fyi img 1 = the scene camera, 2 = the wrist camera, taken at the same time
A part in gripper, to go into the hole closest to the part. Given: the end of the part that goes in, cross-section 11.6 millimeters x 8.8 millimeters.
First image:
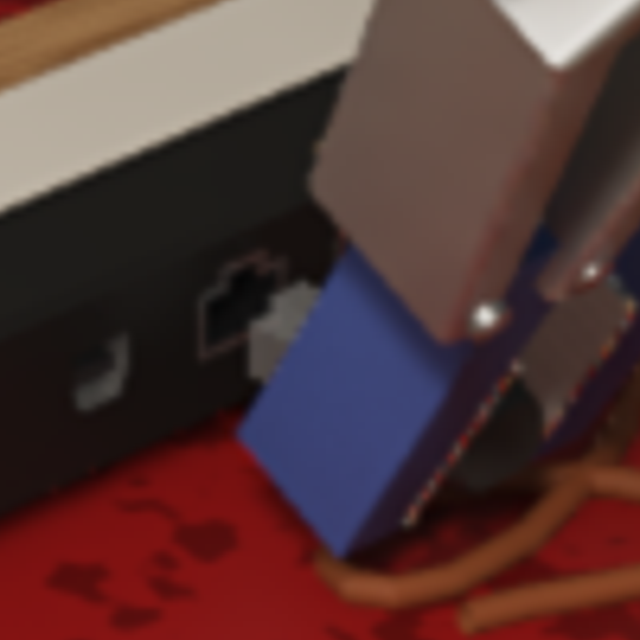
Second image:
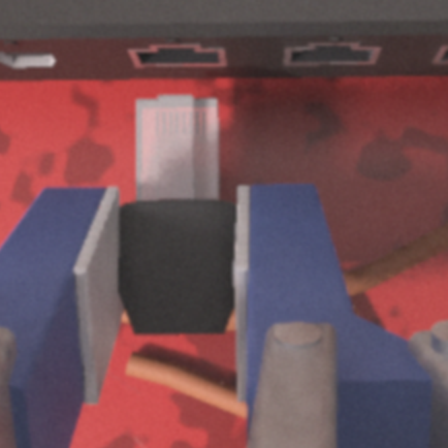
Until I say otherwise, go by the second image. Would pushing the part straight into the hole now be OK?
Yes. It's lined up and straight, so slide it straight in.
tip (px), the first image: (283, 330)
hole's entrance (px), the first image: (241, 308)
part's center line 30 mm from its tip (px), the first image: (479, 432)
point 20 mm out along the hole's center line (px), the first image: (368, 373)
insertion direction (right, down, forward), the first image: [-0.63, -0.40, 0.66]
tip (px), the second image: (178, 103)
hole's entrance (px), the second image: (178, 57)
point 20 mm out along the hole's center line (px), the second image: (179, 192)
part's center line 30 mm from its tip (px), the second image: (179, 308)
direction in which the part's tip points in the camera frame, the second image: [-0.01, -0.99, 0.11]
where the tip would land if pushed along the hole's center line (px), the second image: (178, 57)
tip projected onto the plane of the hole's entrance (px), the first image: (241, 309)
